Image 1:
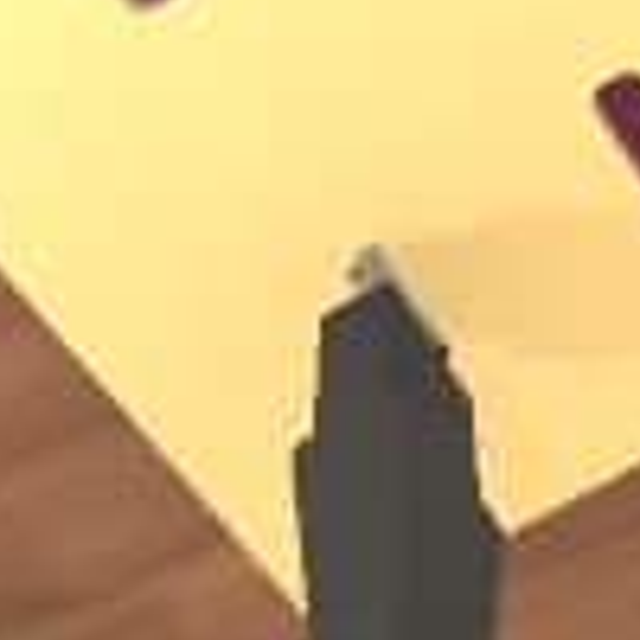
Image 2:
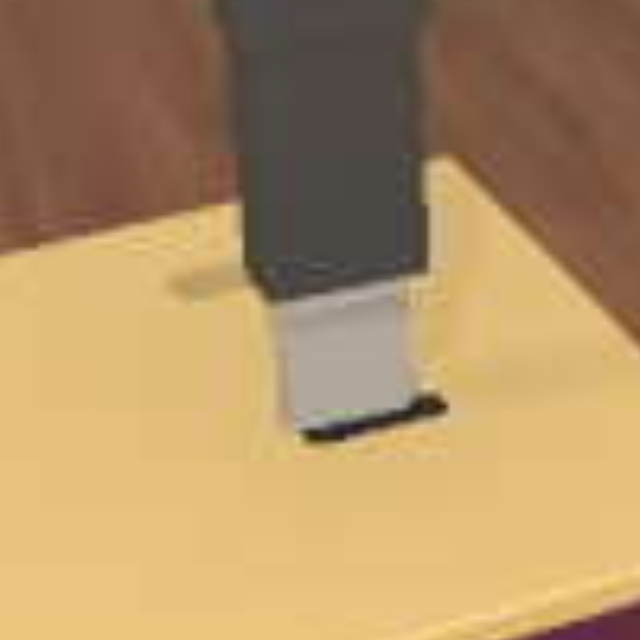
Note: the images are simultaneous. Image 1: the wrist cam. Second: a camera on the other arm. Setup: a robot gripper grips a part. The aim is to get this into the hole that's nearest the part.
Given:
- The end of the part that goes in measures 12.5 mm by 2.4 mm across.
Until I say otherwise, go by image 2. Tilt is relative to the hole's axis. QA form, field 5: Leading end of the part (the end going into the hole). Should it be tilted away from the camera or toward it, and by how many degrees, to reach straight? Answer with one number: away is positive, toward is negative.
4°
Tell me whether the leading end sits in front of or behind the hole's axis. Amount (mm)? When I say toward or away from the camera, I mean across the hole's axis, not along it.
0 mm
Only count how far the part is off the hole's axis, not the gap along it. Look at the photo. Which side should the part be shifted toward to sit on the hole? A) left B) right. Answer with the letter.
B
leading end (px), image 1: [396, 295]
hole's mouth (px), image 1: [400, 314]
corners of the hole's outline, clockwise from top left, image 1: [342, 271], [376, 251], [456, 357], [423, 376]
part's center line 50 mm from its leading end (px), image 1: [400, 568]
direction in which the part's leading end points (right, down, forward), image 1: [-0.09, -0.49, 0.87]
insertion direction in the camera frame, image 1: [-0.02, -0.53, 0.85]
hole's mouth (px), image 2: [374, 418]
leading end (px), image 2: [347, 414]
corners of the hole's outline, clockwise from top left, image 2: [295, 425], [435, 389], [453, 411], [311, 448]
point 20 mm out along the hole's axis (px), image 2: [368, 231]
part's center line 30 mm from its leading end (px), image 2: [326, 115]
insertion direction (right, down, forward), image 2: [-0.02, 0.78, 0.63]
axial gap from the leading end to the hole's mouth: 0 mm
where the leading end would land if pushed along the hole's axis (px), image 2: [347, 418]
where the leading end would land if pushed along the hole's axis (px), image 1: [396, 293]
